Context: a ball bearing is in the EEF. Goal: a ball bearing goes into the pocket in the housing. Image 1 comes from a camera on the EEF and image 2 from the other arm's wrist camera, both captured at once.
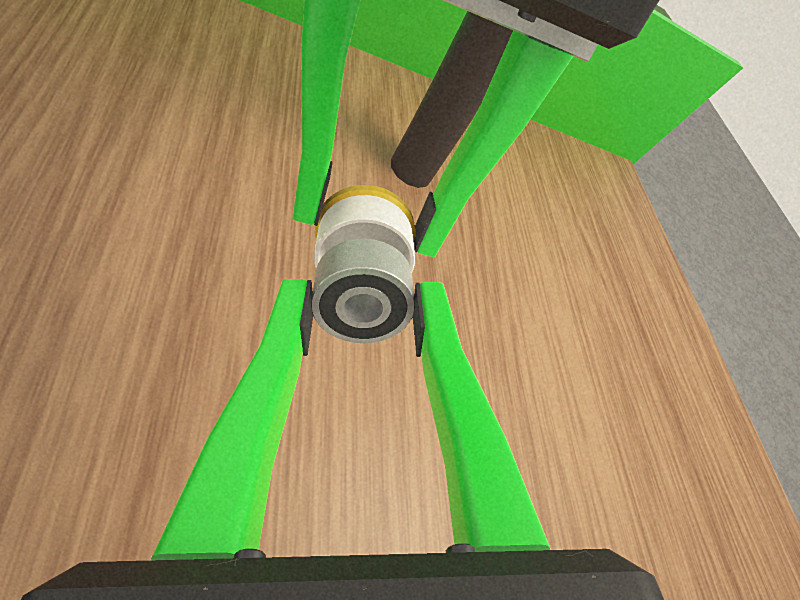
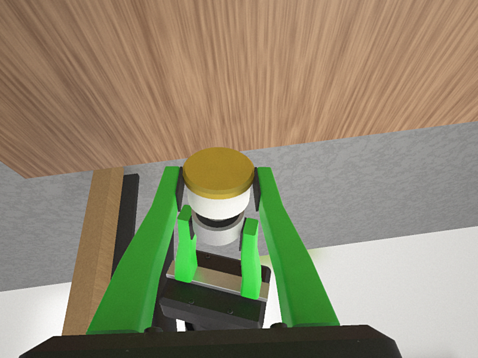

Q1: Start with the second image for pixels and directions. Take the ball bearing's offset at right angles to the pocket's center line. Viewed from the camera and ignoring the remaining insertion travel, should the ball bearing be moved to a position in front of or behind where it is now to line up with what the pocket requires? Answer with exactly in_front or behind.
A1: behind
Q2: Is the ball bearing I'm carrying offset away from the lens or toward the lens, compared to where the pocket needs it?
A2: It's offset toward the lens.
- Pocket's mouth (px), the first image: [364, 262]
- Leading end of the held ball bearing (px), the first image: [364, 278]
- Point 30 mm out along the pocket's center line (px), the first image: [363, 316]
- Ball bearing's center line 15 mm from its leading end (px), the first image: [363, 306]
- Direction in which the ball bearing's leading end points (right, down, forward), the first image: [-0.05, -0.67, 0.74]
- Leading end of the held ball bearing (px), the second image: [218, 209]
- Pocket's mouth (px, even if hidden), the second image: [218, 195]
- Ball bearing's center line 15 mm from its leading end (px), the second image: [218, 223]
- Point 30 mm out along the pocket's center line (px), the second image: [218, 225]
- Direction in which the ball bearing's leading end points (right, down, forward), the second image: [0.05, -0.74, -0.67]
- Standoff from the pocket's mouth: 11.9 mm
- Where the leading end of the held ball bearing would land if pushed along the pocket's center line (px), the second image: [218, 197]
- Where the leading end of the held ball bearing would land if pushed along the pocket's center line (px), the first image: [364, 259]
